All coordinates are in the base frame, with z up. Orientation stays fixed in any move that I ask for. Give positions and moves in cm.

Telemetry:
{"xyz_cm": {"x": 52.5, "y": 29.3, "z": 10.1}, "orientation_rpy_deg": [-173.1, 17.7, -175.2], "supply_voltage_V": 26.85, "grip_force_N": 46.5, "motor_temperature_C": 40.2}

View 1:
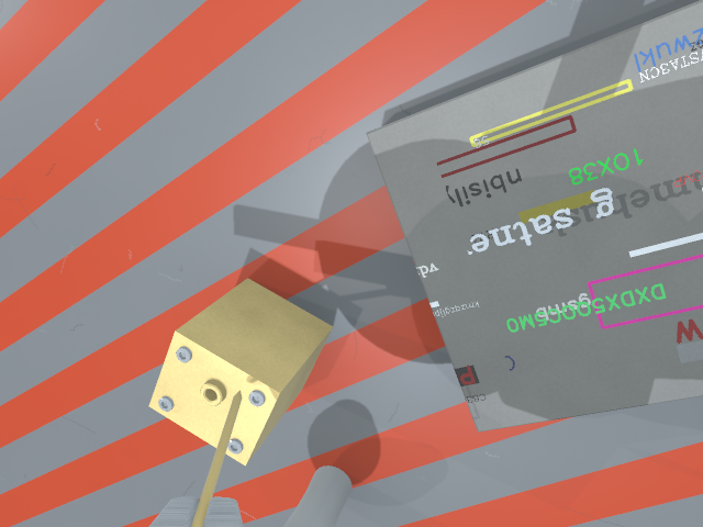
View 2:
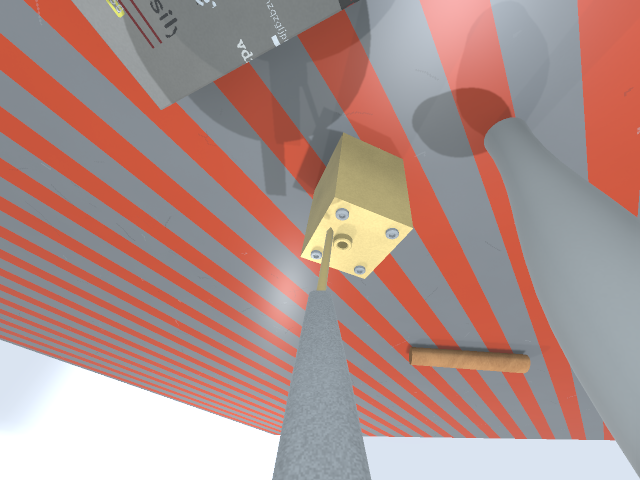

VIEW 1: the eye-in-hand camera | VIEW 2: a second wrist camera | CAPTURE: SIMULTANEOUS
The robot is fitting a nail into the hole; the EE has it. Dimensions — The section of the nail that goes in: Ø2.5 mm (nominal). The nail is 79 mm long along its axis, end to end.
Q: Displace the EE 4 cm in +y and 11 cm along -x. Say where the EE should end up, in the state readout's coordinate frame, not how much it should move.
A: {"x": 41.5, "y": 33.3, "z": 10.1}
